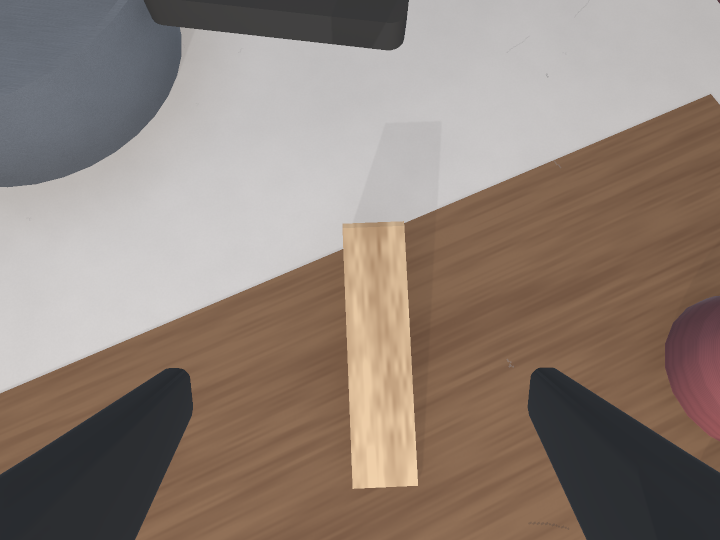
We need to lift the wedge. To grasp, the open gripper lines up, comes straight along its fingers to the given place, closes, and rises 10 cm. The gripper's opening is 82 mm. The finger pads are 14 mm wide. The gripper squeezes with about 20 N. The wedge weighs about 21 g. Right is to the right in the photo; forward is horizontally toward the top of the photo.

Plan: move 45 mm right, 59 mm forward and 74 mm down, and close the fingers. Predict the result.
A finger hits the wedge on the way in.
